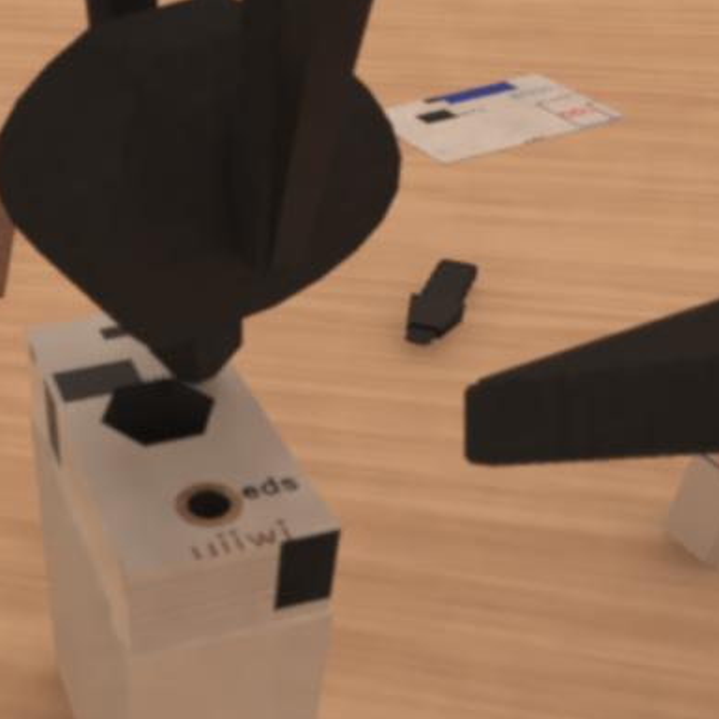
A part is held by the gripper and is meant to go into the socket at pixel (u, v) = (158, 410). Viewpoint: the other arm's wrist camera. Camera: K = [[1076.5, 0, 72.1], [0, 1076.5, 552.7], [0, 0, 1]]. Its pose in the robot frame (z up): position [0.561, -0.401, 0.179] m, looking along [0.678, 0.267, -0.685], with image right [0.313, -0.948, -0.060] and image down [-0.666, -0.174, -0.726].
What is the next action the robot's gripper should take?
Swing the part's upper end 3 degrees right, pivoting on its lower end. Turn it 13 degrees clockwise, as seen from its upper end. Move the part 5.5 mm left and 8.6 mm toward the camera. Then slide it straight in.
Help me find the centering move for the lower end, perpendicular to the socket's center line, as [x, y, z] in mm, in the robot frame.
[-9.7, 3.3, 0.0]
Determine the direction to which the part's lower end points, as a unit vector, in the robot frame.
[0.02, -0.04, -1.00]
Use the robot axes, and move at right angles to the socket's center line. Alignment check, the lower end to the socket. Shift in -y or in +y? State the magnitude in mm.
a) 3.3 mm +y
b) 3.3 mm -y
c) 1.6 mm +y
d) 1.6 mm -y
a
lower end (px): (195, 372)
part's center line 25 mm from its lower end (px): (190, 220)
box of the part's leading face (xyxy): [177, 361, 214, 384]
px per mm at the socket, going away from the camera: 4.0
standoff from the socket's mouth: 0.8 mm
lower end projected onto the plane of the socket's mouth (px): (195, 377)
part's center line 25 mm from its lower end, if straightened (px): (199, 219)
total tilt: 3 degrees
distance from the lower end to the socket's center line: 10.2 mm
